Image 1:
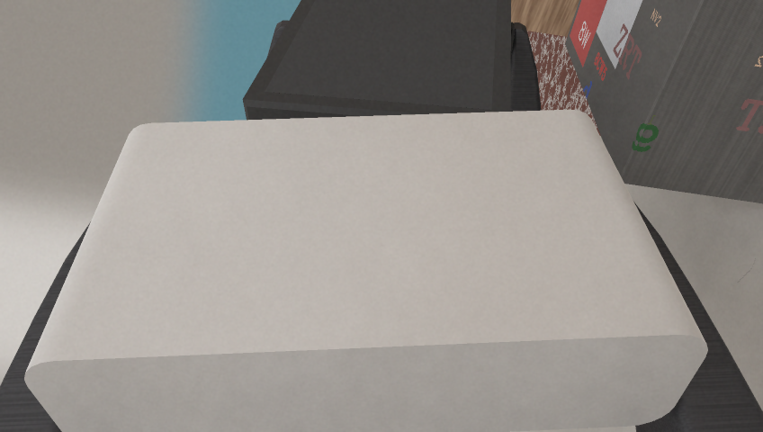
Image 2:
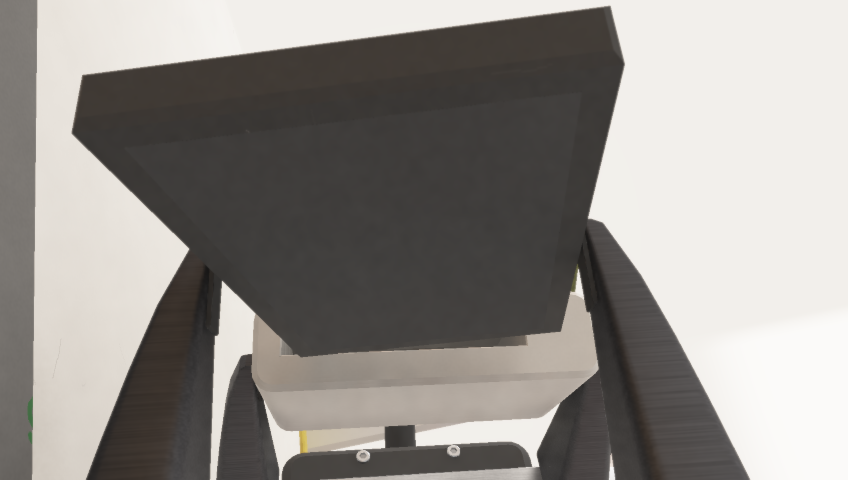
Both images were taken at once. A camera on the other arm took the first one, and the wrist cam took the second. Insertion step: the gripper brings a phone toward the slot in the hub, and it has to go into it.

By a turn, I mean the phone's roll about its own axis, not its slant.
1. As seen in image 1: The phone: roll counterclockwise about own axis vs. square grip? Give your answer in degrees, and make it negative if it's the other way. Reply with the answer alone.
0
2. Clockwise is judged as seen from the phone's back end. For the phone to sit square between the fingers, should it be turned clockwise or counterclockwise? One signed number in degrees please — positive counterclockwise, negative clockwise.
0
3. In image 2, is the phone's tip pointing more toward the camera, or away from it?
Away
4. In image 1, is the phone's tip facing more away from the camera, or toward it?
Toward
